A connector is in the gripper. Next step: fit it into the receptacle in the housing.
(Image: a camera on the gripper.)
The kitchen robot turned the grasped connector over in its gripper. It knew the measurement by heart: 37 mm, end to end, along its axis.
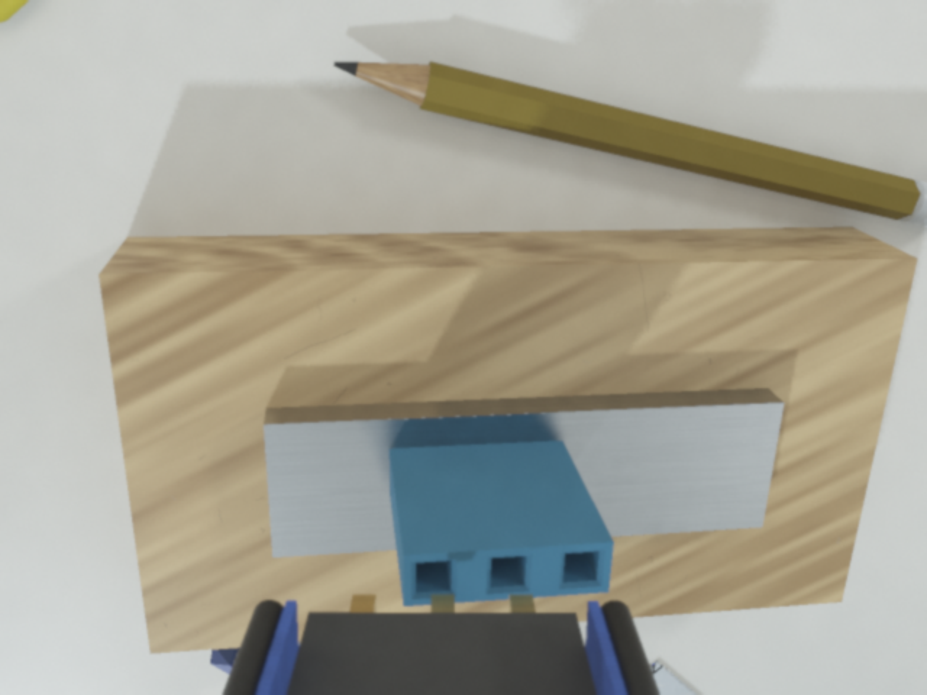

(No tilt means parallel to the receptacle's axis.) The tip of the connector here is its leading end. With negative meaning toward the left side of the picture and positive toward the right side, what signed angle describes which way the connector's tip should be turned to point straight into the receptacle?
-5°
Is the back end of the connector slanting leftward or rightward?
It slants leftward.
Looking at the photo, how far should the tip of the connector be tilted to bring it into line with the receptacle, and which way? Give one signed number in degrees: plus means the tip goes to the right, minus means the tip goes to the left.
-5°
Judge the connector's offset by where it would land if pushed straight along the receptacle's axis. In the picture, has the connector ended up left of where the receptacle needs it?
Yes
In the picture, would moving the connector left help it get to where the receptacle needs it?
No
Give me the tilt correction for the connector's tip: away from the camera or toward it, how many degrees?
Toward the camera, 9°
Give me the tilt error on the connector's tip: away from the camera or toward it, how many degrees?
Away from the camera, 9°
